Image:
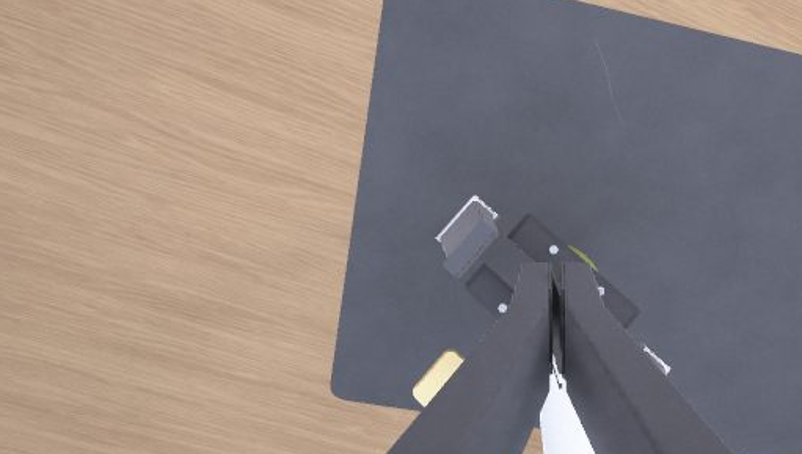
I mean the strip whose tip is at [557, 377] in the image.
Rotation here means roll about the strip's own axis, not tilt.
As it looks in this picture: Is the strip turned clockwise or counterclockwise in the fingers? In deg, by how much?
15° counterclockwise
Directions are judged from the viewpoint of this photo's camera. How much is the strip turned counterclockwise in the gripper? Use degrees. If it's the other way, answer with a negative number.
15
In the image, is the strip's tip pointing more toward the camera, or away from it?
Away
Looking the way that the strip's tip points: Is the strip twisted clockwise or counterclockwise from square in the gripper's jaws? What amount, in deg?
15° counterclockwise
